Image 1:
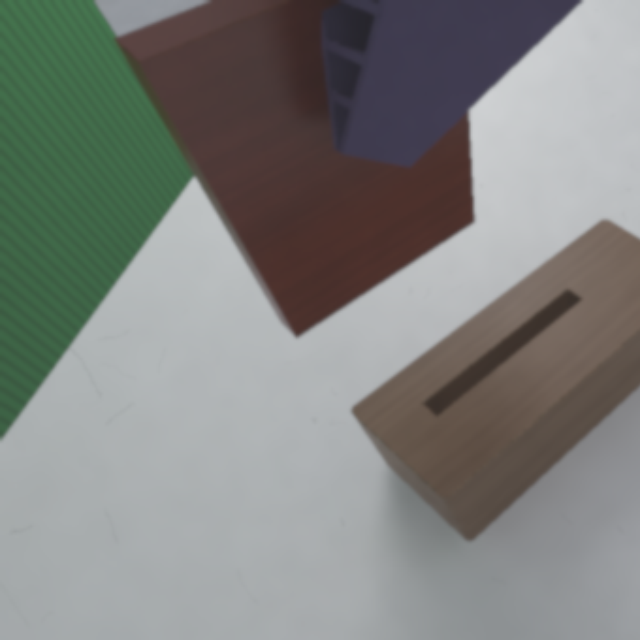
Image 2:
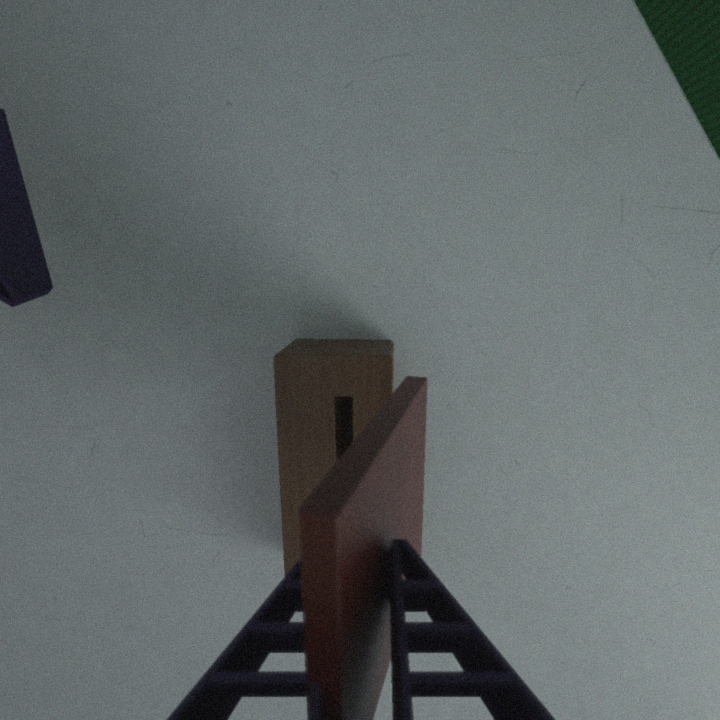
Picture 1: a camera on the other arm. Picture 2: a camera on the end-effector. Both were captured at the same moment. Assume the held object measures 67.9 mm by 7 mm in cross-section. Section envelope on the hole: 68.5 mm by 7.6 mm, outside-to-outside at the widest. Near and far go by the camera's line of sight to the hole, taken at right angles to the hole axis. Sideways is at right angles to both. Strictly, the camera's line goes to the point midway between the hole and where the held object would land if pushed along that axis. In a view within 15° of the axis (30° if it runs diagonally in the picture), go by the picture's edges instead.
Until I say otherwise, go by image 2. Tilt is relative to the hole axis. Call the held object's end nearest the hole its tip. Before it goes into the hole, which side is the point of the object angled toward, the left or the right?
It's angled toward the right.
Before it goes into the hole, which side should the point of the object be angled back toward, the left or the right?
It should be angled back toward the left.
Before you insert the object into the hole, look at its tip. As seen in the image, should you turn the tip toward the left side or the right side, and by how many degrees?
The left side, 13 degrees
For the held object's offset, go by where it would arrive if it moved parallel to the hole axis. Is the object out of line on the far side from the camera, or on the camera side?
On the camera side, 21 mm.
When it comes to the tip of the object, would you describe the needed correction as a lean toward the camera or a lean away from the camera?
Away
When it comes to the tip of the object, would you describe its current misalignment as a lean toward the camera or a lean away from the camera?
Toward
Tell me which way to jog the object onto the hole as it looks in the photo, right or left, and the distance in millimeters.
Left, 27 millimeters
